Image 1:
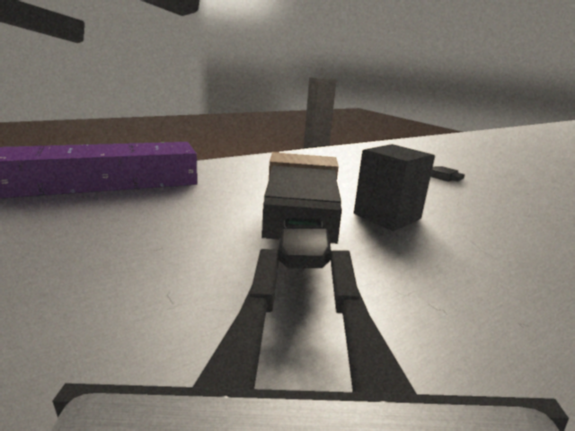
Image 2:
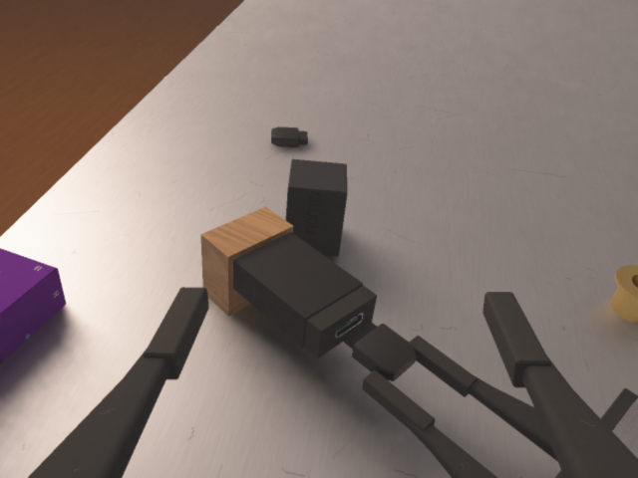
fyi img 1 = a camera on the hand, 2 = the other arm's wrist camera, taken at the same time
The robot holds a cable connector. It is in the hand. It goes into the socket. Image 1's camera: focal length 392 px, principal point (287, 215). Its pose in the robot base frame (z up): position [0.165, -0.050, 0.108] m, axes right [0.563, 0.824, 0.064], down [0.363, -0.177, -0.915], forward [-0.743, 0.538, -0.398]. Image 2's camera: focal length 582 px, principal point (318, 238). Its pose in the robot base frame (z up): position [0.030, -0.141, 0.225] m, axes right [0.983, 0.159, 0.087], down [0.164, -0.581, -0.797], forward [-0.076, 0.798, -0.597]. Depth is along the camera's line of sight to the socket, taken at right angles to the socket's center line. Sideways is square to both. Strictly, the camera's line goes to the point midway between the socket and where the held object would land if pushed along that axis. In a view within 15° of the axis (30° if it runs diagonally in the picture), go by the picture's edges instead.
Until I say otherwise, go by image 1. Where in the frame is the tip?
(304, 229)

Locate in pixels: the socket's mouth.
(303, 224)

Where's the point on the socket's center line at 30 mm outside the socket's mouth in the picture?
(302, 254)

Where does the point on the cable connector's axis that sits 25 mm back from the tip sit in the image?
(304, 255)

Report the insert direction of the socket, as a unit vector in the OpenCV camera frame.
[0.05, -0.40, 0.92]

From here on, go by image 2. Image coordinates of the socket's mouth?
(349, 325)

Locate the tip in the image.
(355, 330)

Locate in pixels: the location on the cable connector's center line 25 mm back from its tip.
(396, 361)

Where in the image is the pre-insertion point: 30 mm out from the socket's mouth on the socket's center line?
(398, 362)

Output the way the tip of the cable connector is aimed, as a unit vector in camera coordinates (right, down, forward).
[-0.70, -0.48, 0.53]

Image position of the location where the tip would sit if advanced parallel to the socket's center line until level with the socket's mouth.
(350, 326)

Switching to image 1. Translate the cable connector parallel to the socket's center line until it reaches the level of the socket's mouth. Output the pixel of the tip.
(304, 226)

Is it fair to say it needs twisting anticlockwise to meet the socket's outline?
No

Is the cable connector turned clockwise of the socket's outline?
No.

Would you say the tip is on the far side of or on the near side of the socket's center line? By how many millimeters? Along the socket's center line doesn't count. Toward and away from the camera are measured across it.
far side, 1.1 mm

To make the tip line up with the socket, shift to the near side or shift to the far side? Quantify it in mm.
near side, 1.1 mm
